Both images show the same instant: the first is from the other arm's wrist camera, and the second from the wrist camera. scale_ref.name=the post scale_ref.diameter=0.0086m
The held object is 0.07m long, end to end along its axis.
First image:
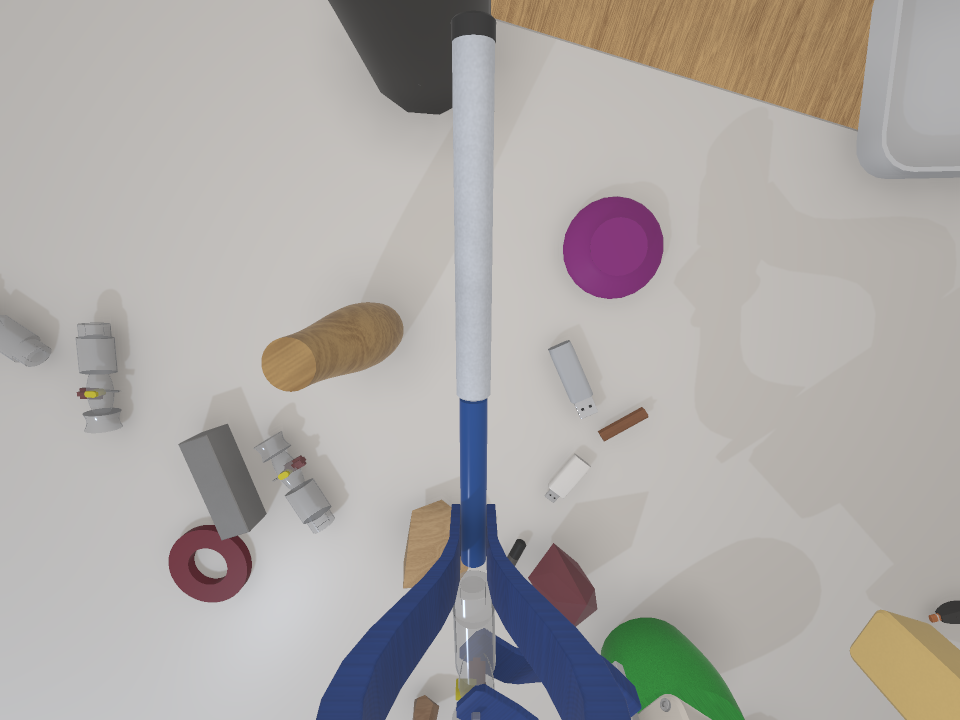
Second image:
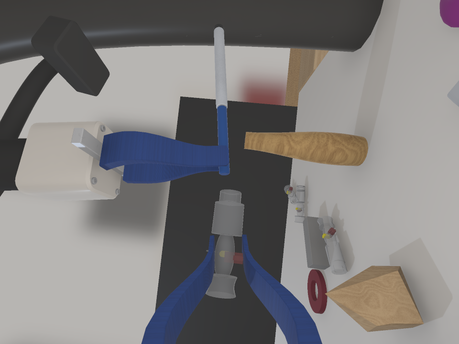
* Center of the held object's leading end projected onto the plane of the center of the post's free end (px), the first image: [472, 551]
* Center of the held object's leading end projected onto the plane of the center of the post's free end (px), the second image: [230, 174]

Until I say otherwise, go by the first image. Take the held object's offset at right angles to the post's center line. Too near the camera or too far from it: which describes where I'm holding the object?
Too far from it.

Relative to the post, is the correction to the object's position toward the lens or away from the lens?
Toward the lens
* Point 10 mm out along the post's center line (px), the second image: [224, 186]
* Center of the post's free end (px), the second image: [224, 174]

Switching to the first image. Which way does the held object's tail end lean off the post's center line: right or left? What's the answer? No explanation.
Right

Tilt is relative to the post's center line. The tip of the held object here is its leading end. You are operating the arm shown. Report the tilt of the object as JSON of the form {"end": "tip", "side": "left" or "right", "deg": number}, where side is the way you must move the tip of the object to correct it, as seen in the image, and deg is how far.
{"end": "tip", "side": "right", "deg": 2}
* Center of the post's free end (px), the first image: [473, 560]
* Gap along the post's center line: 14.7 mm
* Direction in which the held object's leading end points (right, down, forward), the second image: [0.10, -0.93, 0.35]
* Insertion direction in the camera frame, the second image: [-0.04, -0.95, 0.32]
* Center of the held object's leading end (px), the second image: [230, 192]

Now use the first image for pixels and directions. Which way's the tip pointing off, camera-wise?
Away from the camera.
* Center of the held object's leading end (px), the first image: [472, 584]
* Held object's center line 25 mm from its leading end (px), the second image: [227, 225]
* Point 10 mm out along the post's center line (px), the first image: [473, 583]
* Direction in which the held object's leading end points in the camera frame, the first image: [-0.03, -0.98, -0.17]
